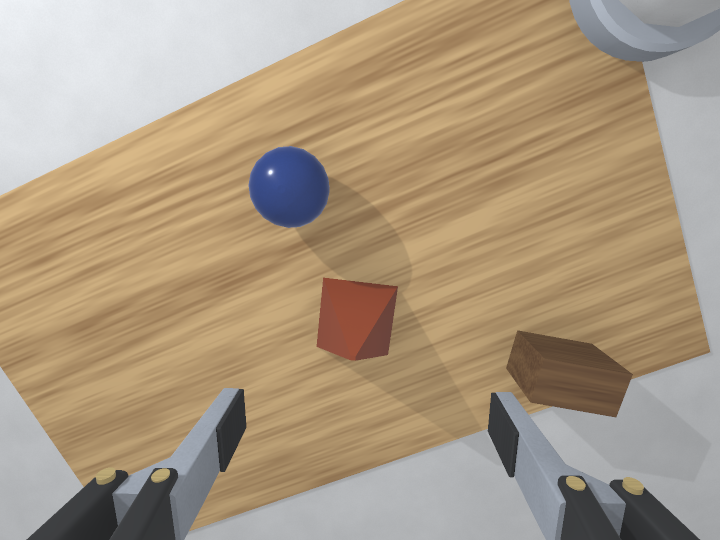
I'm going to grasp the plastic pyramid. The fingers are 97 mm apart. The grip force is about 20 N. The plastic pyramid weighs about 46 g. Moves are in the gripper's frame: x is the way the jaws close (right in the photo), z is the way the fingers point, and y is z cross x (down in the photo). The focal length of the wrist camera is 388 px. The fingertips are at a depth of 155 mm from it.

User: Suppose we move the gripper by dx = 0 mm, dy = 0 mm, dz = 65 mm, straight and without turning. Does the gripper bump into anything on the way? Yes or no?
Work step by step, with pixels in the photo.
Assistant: Path of the gripper's tip: (366, 409) to (367, 341)
Height above the table: 107 mm to 42 mm
Nothing is in the way.
Answer: No

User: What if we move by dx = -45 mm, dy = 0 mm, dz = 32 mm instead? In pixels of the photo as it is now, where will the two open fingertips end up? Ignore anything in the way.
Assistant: (172, 368) and (373, 371)

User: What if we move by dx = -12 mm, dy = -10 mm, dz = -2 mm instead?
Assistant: (210, 388) and (460, 392)
